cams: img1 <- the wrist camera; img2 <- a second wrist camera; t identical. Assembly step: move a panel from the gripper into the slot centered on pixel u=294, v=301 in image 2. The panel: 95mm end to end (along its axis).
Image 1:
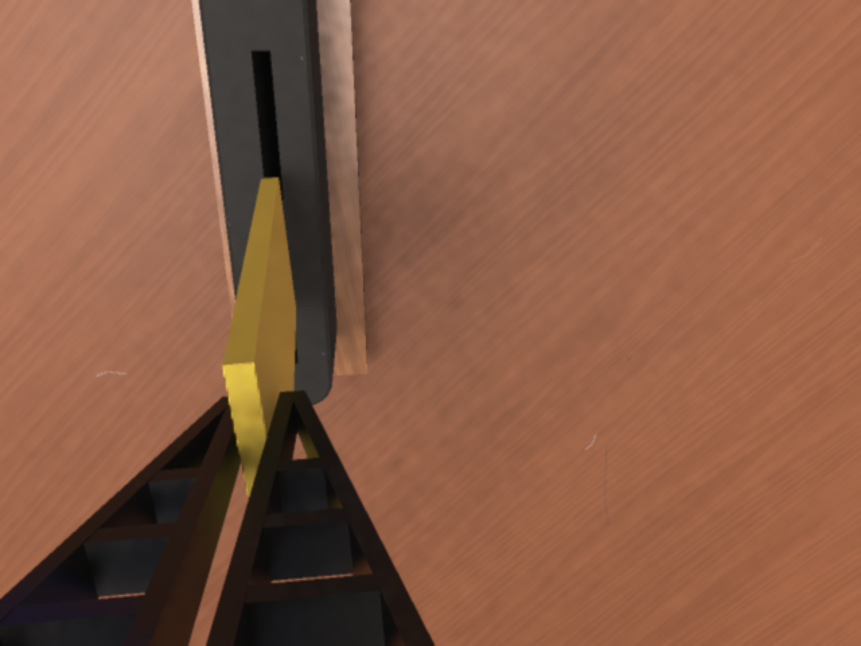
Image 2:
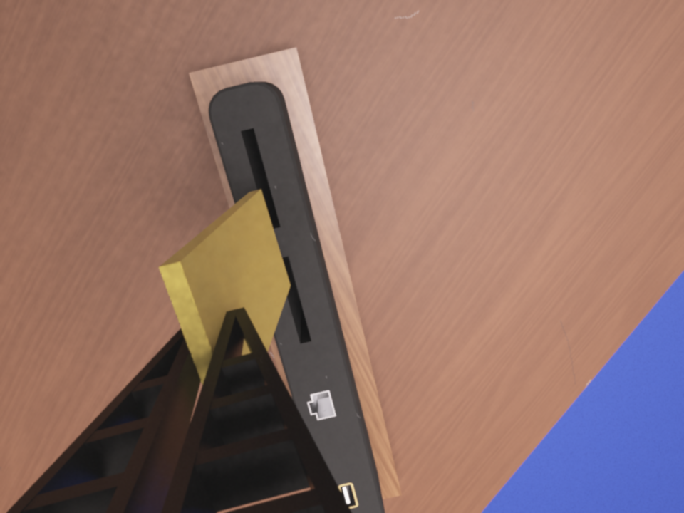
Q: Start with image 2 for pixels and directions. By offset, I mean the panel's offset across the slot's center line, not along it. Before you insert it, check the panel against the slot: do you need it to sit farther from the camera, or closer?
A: Farther
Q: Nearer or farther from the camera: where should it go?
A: farther
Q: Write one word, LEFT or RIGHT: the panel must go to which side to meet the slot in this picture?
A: RIGHT
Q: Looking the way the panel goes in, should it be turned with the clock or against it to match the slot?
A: With it
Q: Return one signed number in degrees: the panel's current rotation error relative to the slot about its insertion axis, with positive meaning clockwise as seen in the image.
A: -2
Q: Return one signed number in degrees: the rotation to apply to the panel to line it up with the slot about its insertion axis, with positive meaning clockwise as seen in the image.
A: 2
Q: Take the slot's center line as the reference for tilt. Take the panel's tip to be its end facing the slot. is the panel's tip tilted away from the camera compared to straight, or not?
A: yes
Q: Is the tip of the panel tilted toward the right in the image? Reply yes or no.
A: yes
